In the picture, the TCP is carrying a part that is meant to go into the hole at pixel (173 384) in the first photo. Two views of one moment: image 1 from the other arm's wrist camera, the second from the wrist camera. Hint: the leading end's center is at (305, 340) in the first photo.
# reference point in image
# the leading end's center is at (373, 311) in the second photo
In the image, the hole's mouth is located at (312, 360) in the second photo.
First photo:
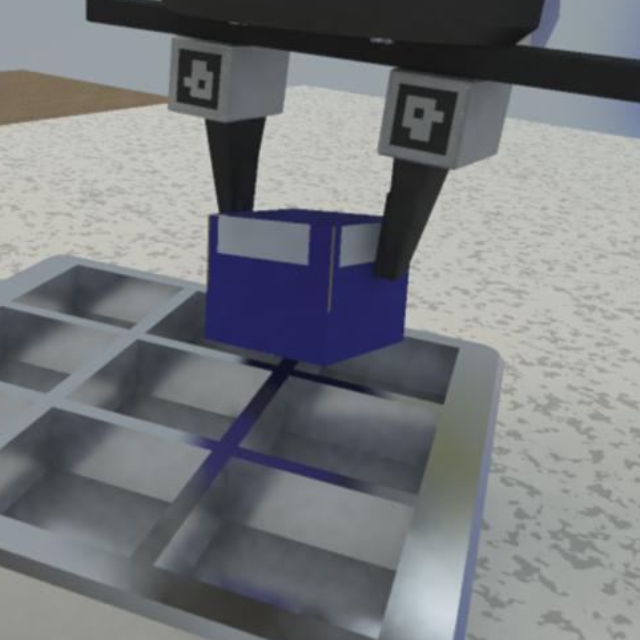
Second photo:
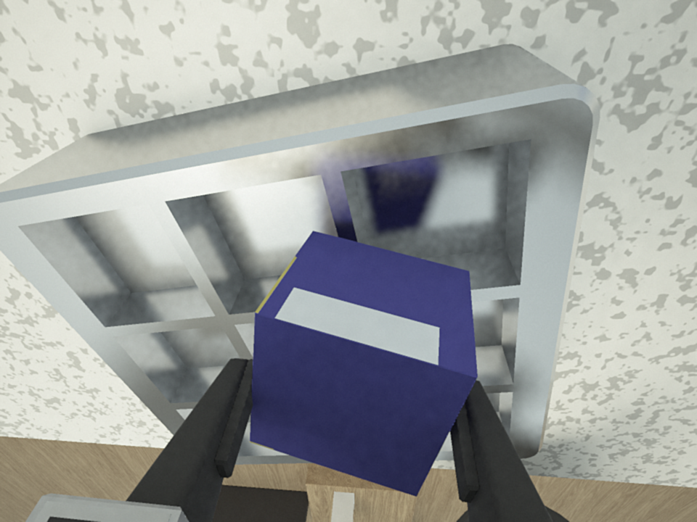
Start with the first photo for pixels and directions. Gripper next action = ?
Tilt the part's tail end 4 deg right and 11 deg closer to the camera, pivoting on its leading end. Roll it 21 deg counterclockwise, as seen from its tail end. Shift the part 30.3 mm left and 17.5 mm closer to the camera. Then push it straight in.
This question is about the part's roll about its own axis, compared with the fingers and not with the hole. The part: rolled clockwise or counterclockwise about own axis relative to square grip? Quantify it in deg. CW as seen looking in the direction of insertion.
7 deg clockwise
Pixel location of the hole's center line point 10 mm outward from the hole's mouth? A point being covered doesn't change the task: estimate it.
(176, 345)
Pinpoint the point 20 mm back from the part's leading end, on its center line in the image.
(309, 260)
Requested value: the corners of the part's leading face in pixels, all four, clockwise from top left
(204, 339), (289, 319), (403, 341), (324, 367)
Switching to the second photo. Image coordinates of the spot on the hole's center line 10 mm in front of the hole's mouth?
(307, 388)
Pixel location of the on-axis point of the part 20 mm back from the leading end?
(356, 371)
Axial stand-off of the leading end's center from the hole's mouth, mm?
7.0 mm
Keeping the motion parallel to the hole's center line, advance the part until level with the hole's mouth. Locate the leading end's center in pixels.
(374, 291)
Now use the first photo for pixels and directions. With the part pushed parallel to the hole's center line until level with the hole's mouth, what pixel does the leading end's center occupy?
(301, 365)
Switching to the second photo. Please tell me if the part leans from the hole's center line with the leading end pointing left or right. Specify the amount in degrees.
9 deg right
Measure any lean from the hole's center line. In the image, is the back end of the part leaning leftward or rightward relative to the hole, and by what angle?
Leftward, 9°
